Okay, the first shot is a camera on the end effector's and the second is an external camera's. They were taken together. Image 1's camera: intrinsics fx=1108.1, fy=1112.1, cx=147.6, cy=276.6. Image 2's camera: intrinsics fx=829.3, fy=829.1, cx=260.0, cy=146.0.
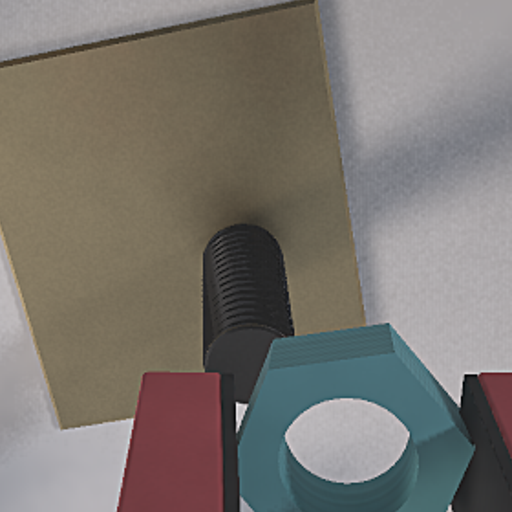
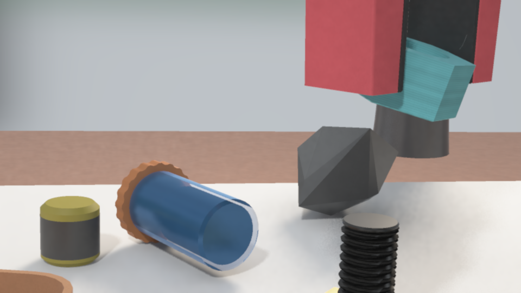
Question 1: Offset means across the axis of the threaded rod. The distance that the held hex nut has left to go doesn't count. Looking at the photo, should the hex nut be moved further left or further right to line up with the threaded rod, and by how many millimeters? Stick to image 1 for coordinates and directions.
Further left, 13 mm
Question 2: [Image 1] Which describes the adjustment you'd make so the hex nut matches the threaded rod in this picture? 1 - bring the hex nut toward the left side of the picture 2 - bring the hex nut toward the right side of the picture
1
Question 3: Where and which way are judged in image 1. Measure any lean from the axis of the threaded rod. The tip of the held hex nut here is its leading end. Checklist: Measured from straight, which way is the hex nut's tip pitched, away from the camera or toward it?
The tip is pitched 15° away from the camera.
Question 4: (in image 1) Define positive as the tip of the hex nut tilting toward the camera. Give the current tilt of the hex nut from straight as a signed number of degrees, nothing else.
-15
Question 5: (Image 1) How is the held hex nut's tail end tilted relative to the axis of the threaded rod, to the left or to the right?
left
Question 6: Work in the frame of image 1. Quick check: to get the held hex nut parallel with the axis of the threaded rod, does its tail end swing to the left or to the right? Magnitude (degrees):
right, 4 degrees
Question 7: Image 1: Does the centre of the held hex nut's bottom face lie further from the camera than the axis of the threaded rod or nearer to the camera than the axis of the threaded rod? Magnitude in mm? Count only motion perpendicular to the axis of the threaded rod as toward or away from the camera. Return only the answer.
nearer, 11 mm
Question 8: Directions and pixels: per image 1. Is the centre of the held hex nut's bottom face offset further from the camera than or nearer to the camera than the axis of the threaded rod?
nearer
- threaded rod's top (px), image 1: (251, 367)
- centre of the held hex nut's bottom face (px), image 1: (346, 424)
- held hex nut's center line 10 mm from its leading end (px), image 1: (347, 452)
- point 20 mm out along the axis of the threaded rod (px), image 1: (256, 438)
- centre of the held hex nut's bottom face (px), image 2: (396, 100)
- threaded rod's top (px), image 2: (370, 220)
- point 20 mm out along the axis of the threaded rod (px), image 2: (375, 147)
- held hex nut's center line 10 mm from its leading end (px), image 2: (411, 60)
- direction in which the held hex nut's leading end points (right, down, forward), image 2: [-0.29, 0.91, 0.28]
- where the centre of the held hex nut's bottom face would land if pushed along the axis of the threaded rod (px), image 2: (387, 239)
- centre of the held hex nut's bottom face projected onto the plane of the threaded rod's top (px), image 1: (320, 296)
